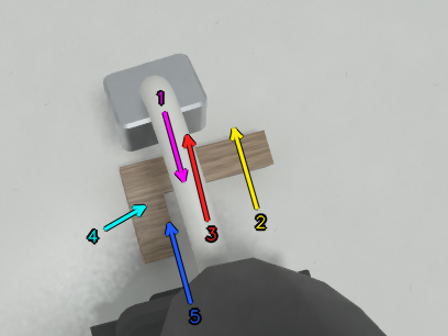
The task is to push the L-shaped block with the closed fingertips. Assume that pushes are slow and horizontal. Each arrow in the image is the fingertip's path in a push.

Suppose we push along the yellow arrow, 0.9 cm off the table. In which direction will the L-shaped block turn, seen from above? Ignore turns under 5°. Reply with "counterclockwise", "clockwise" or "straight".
counterclockwise
